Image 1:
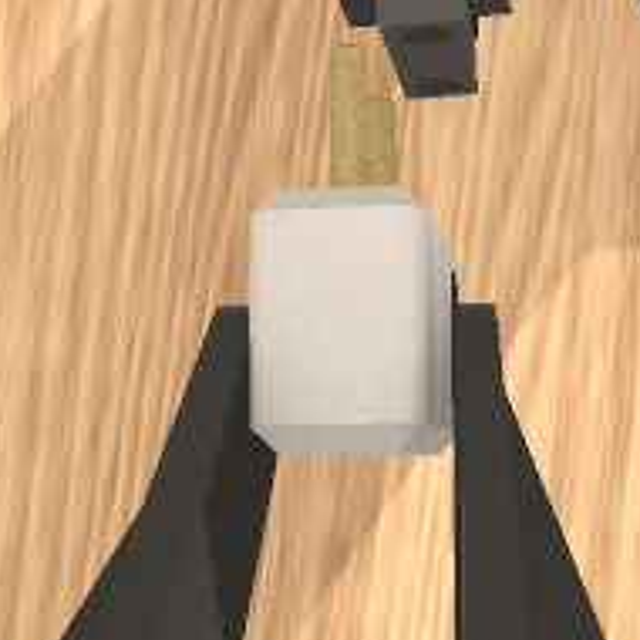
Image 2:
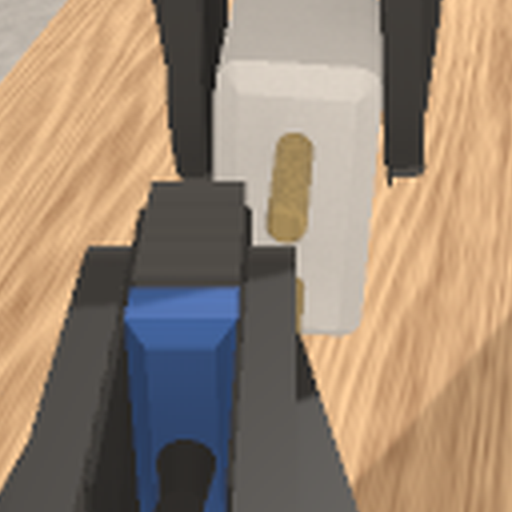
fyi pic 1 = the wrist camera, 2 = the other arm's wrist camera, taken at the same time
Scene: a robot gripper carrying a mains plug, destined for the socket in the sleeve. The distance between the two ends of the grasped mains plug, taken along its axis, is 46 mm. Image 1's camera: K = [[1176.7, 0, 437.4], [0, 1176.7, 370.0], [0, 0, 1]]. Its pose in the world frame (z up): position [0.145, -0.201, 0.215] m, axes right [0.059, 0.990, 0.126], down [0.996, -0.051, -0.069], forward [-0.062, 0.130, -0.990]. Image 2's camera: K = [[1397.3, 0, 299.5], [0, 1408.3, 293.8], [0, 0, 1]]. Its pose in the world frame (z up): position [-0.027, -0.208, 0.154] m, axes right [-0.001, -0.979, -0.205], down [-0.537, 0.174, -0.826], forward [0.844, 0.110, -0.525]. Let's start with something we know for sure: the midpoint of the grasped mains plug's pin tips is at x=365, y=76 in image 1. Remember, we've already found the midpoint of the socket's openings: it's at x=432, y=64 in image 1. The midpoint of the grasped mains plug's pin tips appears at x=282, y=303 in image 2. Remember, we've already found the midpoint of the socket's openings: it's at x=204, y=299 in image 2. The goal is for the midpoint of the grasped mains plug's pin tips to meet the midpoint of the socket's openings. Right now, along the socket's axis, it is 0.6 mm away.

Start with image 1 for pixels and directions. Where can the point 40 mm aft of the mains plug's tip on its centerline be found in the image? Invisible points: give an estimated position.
x=366, y=403

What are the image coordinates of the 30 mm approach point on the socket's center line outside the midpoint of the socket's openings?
x=447, y=310

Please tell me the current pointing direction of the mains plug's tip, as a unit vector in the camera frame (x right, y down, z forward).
[-0.01, -1.00, 0.09]

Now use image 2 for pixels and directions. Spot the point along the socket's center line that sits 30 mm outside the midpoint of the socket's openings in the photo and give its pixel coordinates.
x=217, y=170

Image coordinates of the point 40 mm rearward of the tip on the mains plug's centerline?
x=300, y=130

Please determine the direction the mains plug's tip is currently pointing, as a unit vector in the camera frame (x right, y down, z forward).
[-0.05, 0.56, -0.83]

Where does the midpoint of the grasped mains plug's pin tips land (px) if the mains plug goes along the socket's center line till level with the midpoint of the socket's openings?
x=282, y=306

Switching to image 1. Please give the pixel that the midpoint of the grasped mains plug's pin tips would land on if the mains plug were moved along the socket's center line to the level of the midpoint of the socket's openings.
x=365, y=71

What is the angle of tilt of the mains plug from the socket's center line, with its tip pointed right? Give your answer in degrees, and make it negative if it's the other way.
+3

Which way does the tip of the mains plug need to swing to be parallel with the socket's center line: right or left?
left

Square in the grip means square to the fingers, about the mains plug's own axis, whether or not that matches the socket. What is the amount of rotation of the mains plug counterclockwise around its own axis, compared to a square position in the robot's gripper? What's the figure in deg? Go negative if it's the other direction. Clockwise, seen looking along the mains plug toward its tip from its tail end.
+7

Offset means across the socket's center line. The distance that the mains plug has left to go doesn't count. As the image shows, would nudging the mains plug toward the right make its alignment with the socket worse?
No

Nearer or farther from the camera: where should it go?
nearer

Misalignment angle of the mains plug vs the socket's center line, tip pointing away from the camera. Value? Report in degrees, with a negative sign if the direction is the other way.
+2

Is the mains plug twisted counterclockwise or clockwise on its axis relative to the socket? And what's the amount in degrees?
counterclockwise, 3°

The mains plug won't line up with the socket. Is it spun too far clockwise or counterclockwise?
It's spun 3° too far counterclockwise.
